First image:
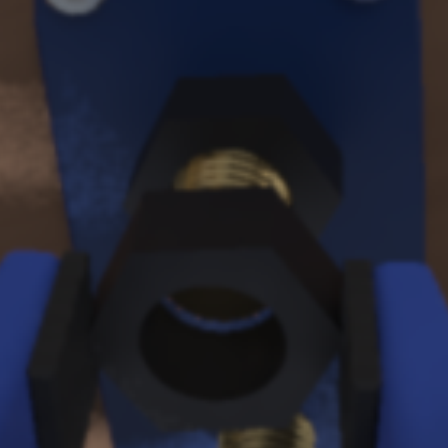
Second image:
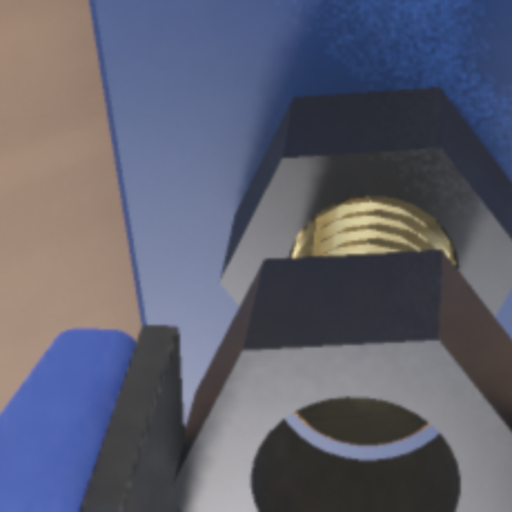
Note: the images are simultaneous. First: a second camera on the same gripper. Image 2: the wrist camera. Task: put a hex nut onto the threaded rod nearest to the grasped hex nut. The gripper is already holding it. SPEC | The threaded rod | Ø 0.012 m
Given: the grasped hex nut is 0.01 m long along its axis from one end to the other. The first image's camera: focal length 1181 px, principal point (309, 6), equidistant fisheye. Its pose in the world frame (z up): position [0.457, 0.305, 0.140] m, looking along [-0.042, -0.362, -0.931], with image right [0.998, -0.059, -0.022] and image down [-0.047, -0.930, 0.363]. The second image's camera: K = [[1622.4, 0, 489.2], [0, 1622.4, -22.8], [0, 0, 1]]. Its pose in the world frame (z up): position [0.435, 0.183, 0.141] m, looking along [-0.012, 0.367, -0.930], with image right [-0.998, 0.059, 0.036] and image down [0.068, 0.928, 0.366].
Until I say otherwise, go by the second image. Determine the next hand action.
It's lined up and straight, so guide it straight on.
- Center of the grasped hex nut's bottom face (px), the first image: (219, 276)
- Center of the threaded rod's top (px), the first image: (219, 274)
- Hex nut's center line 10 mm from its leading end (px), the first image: (212, 344)
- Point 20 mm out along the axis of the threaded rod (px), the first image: (197, 419)
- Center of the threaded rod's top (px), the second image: (367, 376)
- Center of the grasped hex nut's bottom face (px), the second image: (366, 380)
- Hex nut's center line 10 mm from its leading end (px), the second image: (356, 482)
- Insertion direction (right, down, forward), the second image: [-0.04, -0.37, 0.93]
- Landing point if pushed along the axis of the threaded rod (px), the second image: (367, 376)
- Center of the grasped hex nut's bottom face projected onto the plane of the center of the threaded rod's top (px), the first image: (220, 274)
